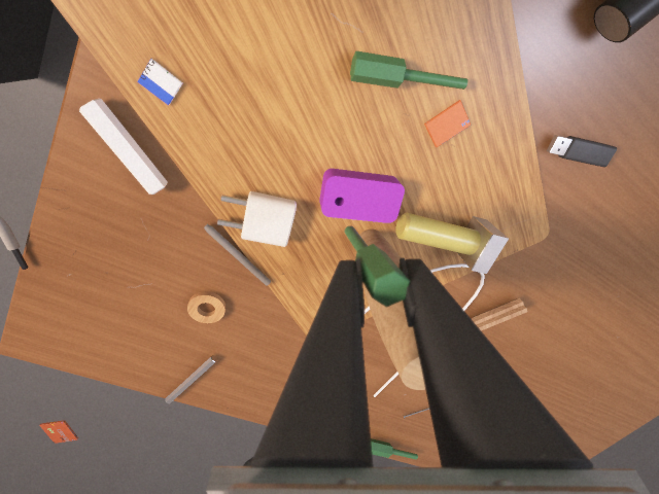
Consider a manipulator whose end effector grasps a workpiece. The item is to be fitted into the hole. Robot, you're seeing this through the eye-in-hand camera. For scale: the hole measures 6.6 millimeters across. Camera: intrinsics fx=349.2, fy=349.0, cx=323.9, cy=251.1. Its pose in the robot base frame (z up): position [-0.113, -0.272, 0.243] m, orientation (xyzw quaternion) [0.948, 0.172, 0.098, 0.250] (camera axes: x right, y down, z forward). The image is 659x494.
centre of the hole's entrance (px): (339, 201)
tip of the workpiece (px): (349, 230)
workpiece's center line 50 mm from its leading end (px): (374, 265)
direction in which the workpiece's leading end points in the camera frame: [-0.16, -0.37, 0.91]
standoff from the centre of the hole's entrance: 44.7 mm
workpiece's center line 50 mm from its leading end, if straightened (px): (367, 280)
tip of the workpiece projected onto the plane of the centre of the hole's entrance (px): (339, 201)
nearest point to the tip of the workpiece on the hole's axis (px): (349, 230)
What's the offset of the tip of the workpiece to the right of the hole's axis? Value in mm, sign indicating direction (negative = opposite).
-0.1
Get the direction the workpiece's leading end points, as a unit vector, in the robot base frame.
[0.00, -0.16, -0.99]
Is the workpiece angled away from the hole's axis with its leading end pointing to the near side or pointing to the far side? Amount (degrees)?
far side, 6.8°
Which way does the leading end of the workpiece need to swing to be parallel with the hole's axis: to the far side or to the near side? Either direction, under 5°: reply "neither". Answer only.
near side
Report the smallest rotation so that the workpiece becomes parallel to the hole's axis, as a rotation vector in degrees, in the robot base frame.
[9, 0, 0]
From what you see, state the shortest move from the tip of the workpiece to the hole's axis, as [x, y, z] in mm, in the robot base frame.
[0.1, 0.0, 0.0]
